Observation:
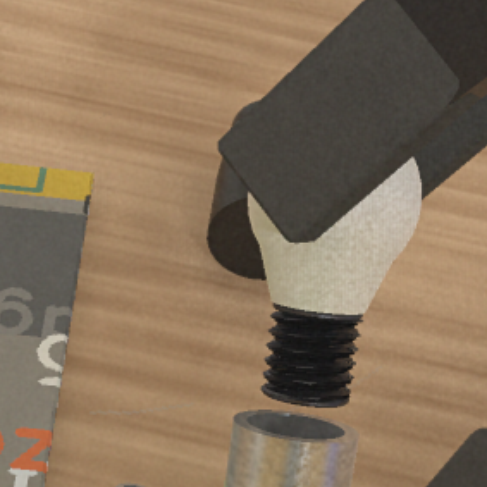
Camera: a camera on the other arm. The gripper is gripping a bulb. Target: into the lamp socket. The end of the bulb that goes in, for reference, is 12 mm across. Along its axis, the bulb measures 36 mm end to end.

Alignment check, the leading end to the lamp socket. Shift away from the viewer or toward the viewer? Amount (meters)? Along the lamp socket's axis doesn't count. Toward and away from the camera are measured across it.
Toward, 0.0021 m
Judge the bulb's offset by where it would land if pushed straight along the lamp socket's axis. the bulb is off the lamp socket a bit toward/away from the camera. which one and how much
away, 2.1 mm
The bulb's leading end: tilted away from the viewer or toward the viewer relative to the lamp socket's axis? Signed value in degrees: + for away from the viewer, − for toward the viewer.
0
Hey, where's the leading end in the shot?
(304, 397)
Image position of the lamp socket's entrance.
(295, 425)
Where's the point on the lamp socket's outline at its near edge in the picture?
(294, 437)
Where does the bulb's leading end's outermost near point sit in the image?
(303, 406)
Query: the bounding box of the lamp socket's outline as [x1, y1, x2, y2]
[246, 413, 345, 439]
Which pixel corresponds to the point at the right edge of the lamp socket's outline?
(345, 432)
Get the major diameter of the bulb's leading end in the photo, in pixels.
89 px
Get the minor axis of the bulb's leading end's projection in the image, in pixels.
18 px
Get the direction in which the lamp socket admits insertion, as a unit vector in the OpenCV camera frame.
[-0.11, 0.96, 0.27]
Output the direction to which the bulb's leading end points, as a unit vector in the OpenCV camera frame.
[-0.11, 0.96, 0.27]
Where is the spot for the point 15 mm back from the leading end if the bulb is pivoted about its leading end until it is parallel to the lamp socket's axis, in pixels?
(321, 282)
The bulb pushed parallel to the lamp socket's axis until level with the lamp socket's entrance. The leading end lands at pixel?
(300, 422)
